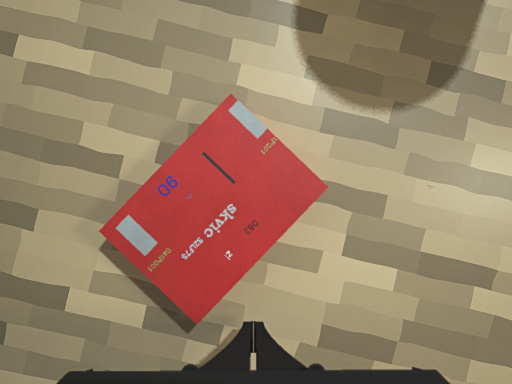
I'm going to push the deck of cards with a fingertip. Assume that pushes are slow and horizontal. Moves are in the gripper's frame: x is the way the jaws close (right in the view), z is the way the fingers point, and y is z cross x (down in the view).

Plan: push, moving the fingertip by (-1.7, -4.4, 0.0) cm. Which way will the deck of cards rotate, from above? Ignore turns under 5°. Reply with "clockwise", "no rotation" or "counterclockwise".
clockwise
